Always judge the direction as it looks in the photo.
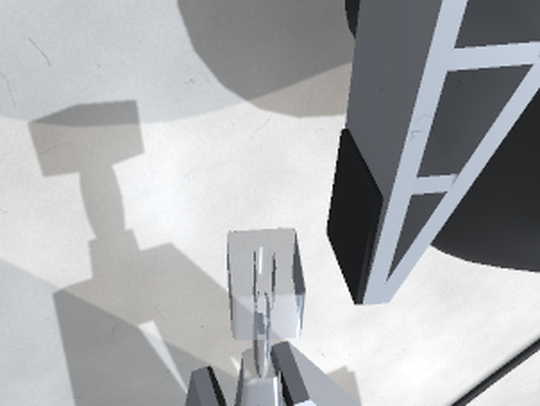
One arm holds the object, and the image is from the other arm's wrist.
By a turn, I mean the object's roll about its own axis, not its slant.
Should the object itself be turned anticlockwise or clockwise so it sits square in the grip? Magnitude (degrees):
11.4° anticlockwise
